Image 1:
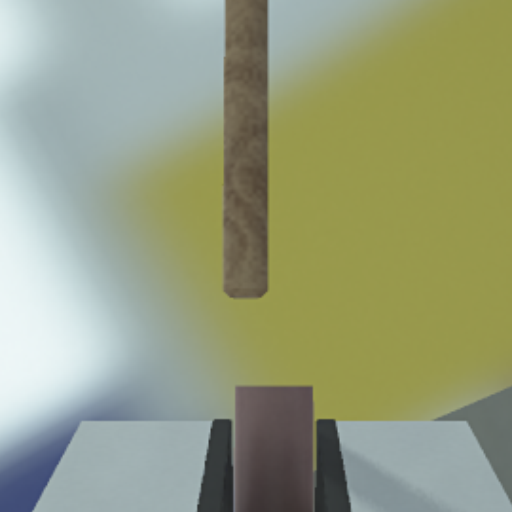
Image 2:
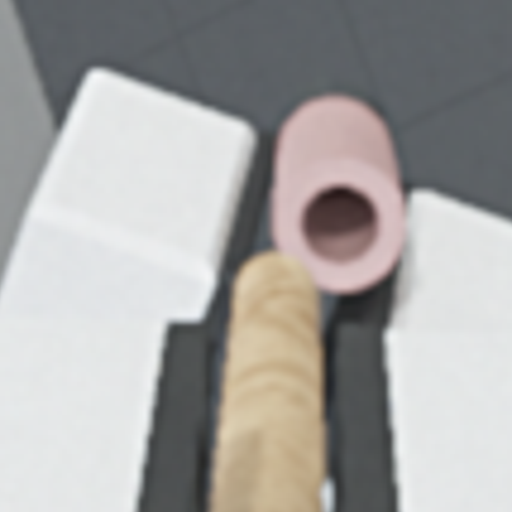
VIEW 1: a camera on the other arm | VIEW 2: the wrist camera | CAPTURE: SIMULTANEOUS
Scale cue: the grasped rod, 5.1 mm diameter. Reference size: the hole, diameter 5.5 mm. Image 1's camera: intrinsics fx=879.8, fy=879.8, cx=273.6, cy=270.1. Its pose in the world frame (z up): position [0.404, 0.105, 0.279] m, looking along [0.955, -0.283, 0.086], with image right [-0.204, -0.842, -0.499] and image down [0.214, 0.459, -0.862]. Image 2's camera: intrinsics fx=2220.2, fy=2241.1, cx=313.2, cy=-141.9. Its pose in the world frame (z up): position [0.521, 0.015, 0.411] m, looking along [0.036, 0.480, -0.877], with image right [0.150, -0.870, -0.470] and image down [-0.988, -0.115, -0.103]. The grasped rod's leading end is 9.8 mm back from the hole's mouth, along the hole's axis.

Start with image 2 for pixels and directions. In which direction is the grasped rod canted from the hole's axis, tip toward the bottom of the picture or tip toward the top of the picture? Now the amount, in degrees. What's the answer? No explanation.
0°
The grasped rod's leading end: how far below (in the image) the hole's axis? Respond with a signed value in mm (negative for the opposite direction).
+2.1
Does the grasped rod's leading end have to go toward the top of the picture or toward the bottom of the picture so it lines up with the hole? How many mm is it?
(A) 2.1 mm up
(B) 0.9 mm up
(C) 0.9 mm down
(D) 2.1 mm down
A
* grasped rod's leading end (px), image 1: [245, 297]
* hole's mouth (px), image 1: [274, 385]
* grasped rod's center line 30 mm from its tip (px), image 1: [246, 37]
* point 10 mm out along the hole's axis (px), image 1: [274, 298]
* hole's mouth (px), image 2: [340, 224]
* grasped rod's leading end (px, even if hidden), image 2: [277, 291]
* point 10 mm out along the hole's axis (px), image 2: [343, 259]
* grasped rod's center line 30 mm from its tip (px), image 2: [271, 444]
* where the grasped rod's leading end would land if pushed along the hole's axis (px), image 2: [278, 254]
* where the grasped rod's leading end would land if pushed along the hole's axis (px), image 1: [245, 386]
